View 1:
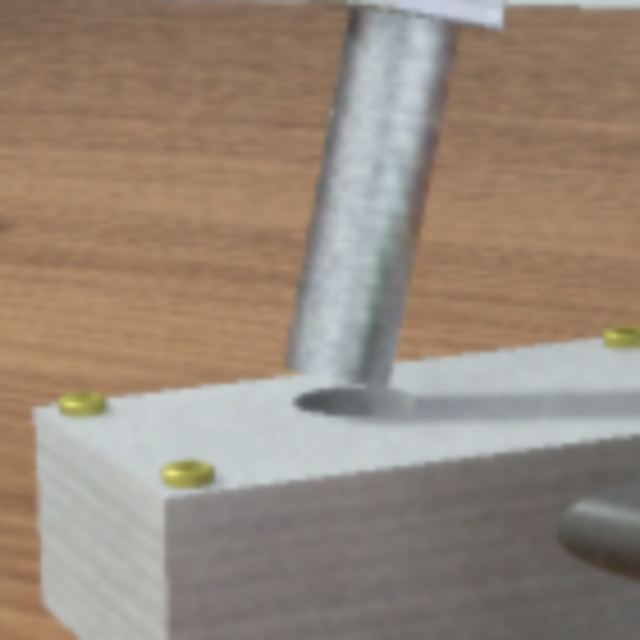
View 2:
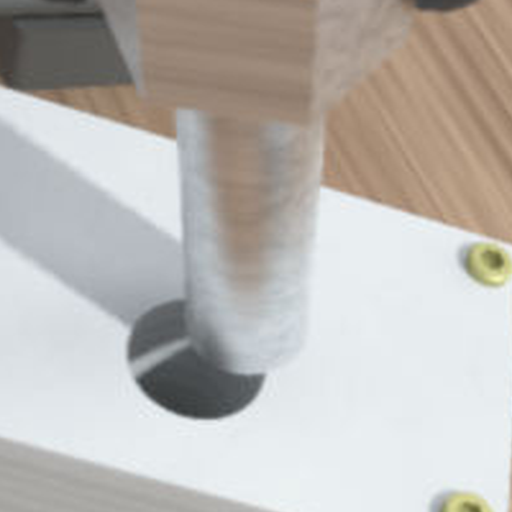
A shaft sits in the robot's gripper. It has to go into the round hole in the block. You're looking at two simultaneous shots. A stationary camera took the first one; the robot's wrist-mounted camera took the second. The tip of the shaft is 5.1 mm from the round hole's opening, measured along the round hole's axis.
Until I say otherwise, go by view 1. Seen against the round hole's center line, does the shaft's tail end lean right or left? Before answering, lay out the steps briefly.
Tip at (335, 374)
50 mm back along its center line: (406, 15)
If it were straight, that would be at (333, 12)
The difference has a component of 73.3 px right
At about 7.48 px/mm, that's 73.3 / 7.48 = 9.8 mm
Its tail end leans asin(9.8 / 50) = 11° that way, so its tip points left
Answer: Right
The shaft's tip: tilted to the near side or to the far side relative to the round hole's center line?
Near side
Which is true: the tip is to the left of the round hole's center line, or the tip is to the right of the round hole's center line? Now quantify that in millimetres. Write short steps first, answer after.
Tip at (335, 374), round hole at (355, 400)
Gap along the axis ≈ 5.1 mm
Pushed straight in, it lands at (336, 410)
Its miss has a component of 19.4 px left
Scale that way ≈ 7.13 px/mm
Offset = 19.4 / 7.13 = 2.7 mm
Answer: Left, 2.7 mm
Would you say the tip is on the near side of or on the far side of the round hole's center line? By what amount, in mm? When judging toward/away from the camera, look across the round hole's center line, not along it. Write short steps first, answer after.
View 1: tip at (335, 374), round hole at (355, 400)
View 2: tip at (248, 322), round hole at (197, 358)
Let g be the gap along the axis, d the offset away from view 1's camera, and s the offset to the right in view 1
s ≈ -2.7 mm
In view 1 it looks 3.7 mm out along the axis: 0.97 g + 0.24 d = 3.7
In view 2 it looks 6.4 mm out along the axis: 0.57 g - 0.78 d + 0.25 s = 6.4
Solving: g = 5.1 mm, d = -5.3 mm
Answer: Near side, 5.3 mm
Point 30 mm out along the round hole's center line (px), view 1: (354, 191)
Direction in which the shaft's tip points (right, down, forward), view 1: [-0.16, 0.97, 0.20]
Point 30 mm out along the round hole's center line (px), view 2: (256, 210)
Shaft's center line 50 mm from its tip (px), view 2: (252, 18)
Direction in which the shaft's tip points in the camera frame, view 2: [-0.05, 0.56, 0.82]
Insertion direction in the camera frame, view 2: [-0.28, 0.54, 0.79]
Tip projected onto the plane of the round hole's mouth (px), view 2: (238, 344)
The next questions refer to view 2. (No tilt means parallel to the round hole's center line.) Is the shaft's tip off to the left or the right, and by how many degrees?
The right, 13°
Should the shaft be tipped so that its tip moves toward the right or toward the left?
Its tip should move toward the left.
